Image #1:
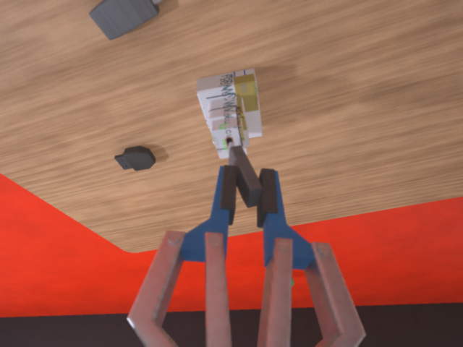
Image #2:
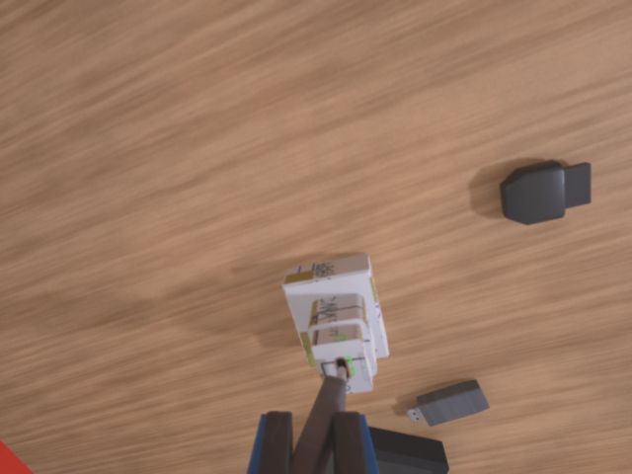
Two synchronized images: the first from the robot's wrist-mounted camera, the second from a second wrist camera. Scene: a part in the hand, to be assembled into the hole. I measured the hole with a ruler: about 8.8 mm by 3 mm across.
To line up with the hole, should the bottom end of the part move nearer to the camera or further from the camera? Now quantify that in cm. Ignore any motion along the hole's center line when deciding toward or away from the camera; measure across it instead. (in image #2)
0.01 cm further
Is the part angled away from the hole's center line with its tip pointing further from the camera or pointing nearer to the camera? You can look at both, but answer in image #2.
Nearer
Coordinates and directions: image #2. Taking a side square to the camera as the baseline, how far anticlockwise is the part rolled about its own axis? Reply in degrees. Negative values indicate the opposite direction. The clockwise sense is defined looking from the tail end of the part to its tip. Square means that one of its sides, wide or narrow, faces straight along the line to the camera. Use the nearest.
13
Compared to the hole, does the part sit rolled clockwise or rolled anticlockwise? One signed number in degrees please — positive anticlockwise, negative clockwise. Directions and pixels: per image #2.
-15
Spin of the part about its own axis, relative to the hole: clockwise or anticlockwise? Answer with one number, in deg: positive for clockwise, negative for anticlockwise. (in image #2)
15
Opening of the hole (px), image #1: x=230, y=143
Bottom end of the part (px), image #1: x=230, y=147
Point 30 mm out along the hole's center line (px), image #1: x=232, y=187
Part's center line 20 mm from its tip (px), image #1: x=242, y=173
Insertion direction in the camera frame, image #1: [-0.04, -0.77, 0.63]
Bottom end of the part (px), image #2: x=342, y=375
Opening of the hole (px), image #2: x=342, y=368
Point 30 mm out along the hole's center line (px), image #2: x=341, y=456
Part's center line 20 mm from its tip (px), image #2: x=321, y=430
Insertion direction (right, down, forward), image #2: [0.08, -0.40, 0.91]
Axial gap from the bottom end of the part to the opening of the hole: 0.30 cm
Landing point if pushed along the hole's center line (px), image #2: x=342, y=368
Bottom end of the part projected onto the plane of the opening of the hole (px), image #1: x=230, y=143
